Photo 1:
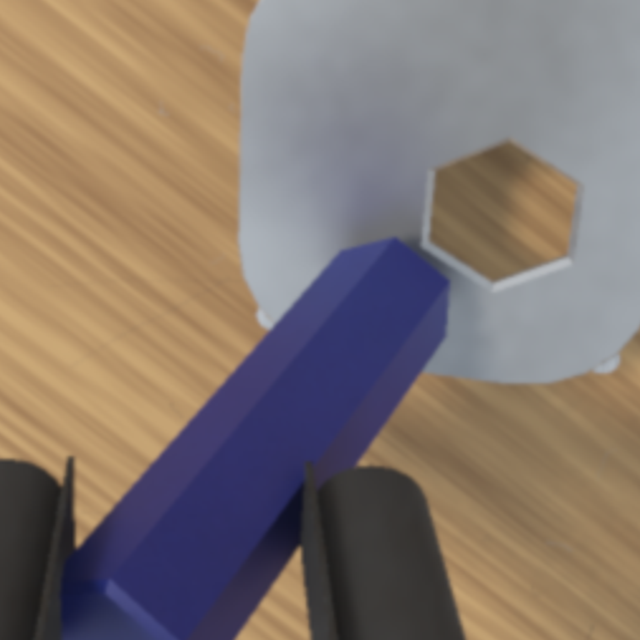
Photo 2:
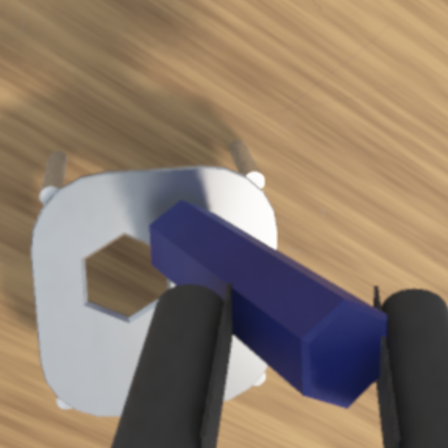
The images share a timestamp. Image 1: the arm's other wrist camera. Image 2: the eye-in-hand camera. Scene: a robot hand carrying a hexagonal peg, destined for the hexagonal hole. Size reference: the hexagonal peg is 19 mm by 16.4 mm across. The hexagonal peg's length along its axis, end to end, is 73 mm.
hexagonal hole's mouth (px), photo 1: (500,216)
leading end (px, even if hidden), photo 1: (395,289)
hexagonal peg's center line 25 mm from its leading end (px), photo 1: (317,388)
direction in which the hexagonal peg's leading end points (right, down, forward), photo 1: [0.52, -0.44, 0.73]
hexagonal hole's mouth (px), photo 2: (126,278)
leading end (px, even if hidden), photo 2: (182,237)
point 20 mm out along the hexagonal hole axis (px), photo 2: (128,319)
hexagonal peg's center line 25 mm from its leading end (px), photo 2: (225,268)
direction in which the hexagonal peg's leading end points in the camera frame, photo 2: [-0.49, -0.13, 0.86]
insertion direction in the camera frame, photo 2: [-0.21, -0.25, 0.94]
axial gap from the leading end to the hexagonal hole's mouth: 4 mm
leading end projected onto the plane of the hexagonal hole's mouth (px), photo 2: (180,230)
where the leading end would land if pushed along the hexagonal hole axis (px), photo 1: (398,276)

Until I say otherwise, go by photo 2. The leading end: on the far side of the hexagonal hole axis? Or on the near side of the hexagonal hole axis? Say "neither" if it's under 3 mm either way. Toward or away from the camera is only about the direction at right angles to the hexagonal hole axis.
near side

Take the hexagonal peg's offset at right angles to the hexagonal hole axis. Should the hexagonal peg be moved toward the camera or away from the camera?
away from the camera

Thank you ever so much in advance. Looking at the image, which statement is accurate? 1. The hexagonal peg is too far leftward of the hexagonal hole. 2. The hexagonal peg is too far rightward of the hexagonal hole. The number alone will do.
2

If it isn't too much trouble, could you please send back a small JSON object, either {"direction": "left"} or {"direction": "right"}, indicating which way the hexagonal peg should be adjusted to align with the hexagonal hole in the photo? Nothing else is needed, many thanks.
{"direction": "left"}

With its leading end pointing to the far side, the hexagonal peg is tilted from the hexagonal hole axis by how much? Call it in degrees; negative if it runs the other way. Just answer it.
5

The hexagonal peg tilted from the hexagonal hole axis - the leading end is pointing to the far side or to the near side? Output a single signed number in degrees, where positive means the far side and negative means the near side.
5

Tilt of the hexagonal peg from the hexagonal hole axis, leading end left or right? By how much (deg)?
17° left

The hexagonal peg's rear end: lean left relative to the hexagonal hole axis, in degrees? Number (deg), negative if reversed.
-17
